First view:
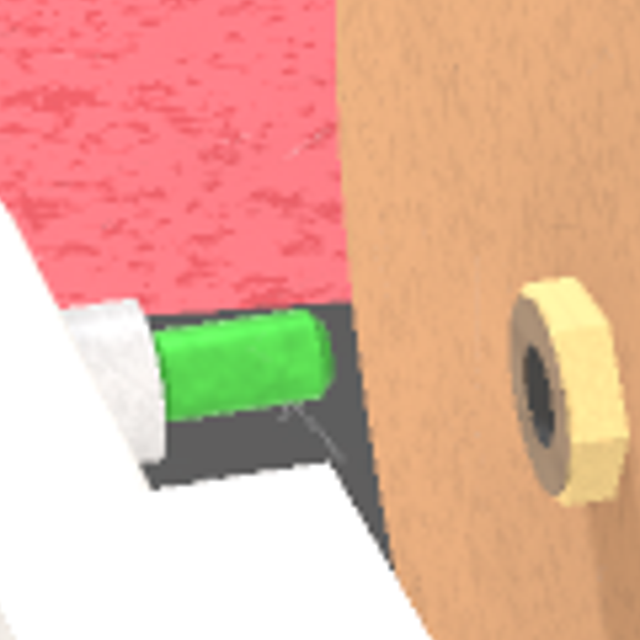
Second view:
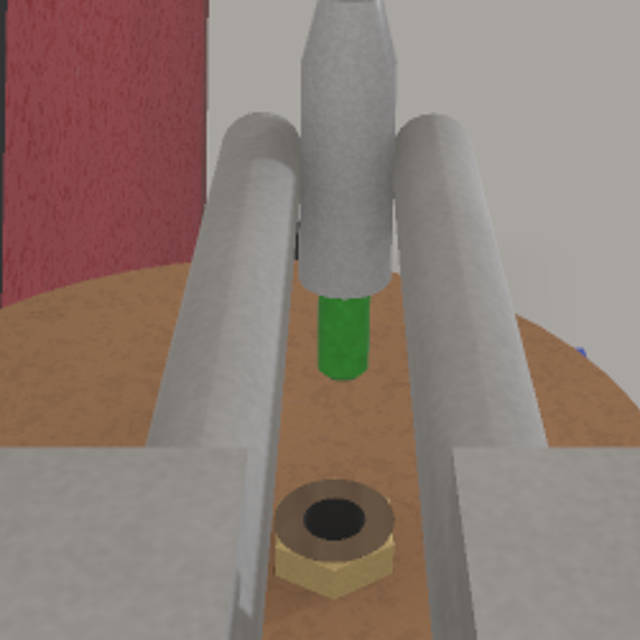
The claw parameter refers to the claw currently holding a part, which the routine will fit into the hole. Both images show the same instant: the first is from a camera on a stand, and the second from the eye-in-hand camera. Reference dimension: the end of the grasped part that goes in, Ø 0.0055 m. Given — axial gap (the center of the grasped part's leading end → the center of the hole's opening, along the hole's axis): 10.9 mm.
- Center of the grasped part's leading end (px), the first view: [324, 351]
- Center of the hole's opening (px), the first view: [539, 396]
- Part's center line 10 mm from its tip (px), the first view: [162, 376]
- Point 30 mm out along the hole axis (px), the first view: [44, 475]
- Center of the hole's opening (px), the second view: [334, 519]
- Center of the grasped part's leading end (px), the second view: [342, 371]
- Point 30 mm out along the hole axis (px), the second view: [340, 242]
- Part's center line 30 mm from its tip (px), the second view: [348, 102]
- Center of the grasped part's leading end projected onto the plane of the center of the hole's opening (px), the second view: [340, 463]
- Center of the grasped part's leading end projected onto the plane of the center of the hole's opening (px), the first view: [497, 324]
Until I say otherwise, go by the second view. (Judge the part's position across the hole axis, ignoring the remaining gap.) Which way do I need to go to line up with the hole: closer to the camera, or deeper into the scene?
Closer to the camera.
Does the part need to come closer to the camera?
Yes.
